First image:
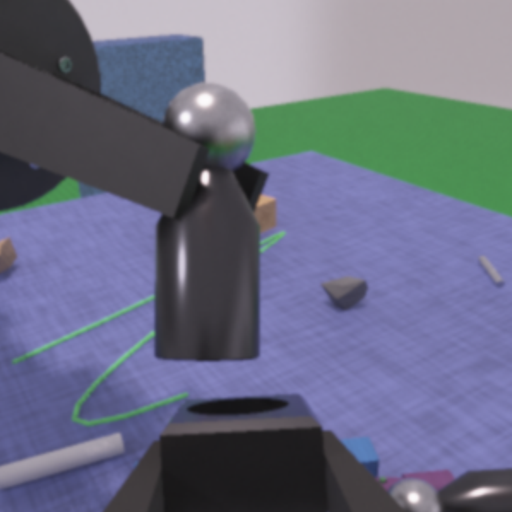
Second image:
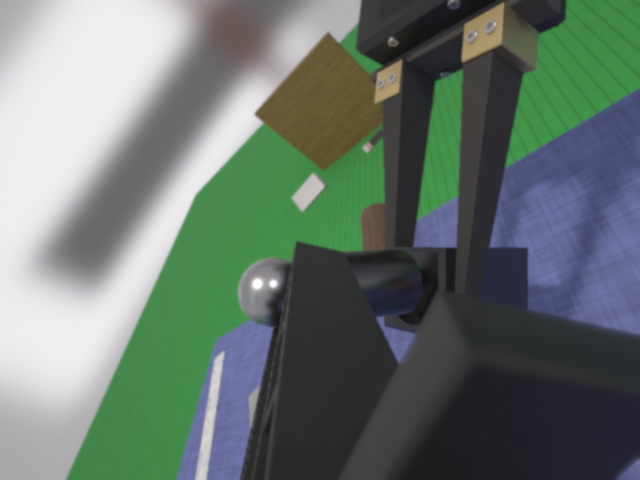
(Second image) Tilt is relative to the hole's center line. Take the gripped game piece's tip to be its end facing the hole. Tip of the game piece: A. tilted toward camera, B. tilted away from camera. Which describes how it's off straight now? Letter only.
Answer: A

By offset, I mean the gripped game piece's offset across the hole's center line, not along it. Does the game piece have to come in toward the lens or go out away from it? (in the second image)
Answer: out

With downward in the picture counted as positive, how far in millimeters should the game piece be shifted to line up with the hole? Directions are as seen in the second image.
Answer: +5 mm

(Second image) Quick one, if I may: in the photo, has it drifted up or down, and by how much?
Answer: Up, 5 mm
